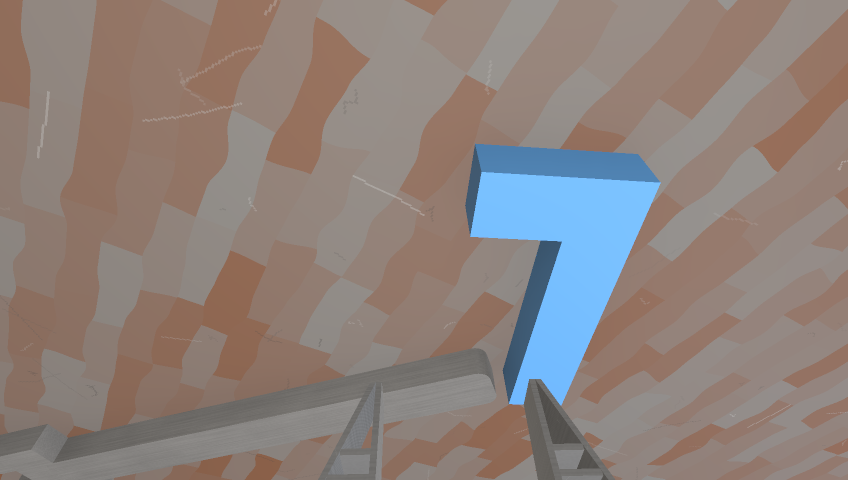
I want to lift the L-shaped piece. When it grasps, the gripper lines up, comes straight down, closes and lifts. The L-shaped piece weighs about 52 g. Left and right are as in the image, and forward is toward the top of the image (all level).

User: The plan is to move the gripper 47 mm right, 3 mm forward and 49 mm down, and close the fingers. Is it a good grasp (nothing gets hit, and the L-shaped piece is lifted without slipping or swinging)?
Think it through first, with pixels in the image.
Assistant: Open fingertips: (518, 270) and (630, 268)
Their height above the table: 6 mm
Way in: clear.
The fingers overlap it by 11 mm from their tips.
Width at the pads: 23 mm
Once gripped, the pads press on it head-on.
Weight: about 52 g
Center of mass: (555, 279), 5 mm horizontally from the middle of where it's gripped
The pads can hold that.
Answer: Yes.

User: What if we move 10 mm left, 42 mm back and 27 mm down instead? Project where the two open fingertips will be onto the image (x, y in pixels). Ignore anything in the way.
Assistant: (366, 398) and (473, 396)

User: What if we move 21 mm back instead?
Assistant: (386, 434) and (517, 431)
